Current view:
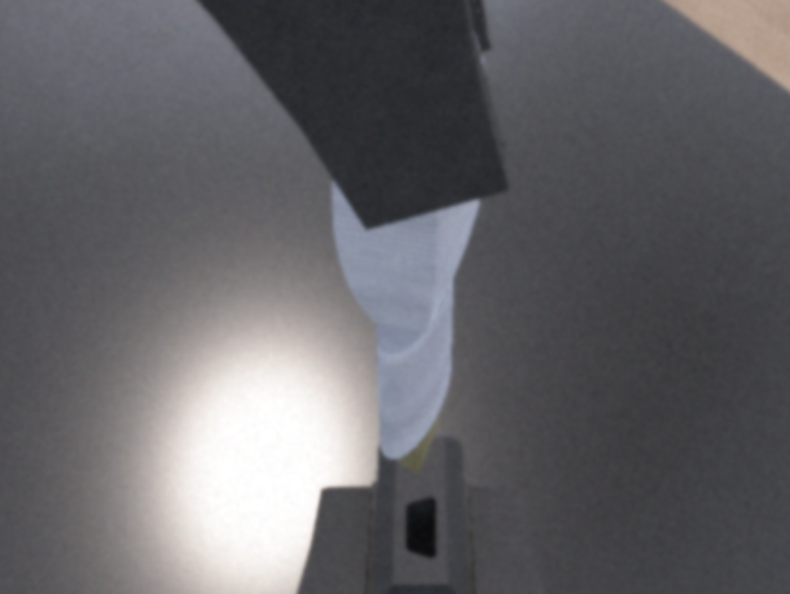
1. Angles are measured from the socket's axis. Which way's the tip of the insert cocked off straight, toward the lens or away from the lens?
Toward
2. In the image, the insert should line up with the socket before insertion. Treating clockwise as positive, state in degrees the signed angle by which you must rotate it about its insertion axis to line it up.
-18°
